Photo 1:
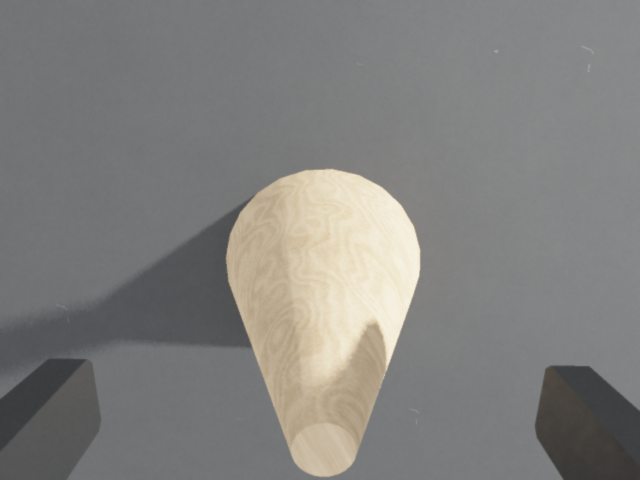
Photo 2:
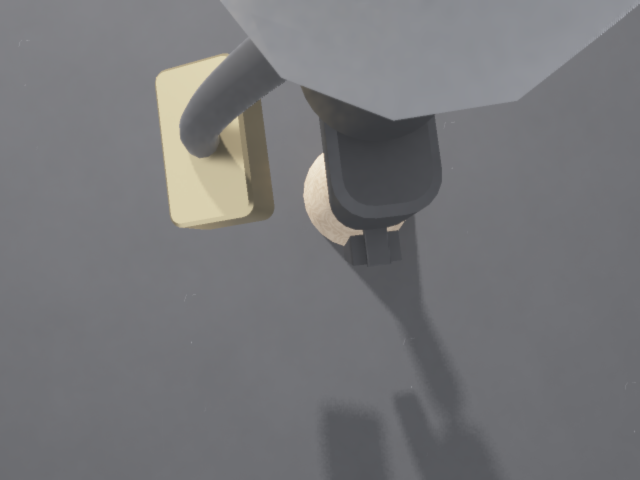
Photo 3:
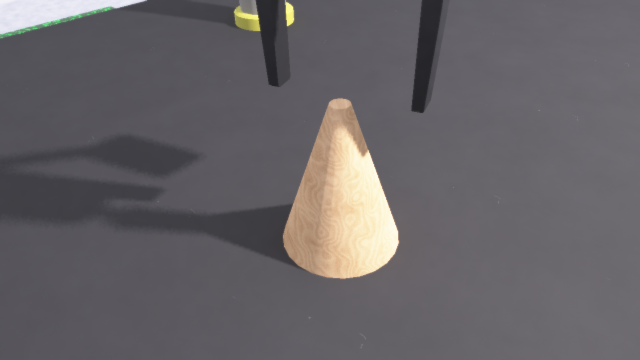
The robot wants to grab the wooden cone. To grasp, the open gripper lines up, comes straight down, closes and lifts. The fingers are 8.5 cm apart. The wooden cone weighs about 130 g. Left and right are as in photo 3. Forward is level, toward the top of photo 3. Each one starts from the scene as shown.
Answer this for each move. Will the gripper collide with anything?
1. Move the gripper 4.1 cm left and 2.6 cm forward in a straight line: No
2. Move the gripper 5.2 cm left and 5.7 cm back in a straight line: No
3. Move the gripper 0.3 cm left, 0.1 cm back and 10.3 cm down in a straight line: Yes
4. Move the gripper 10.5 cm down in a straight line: Yes
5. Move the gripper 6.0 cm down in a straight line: No
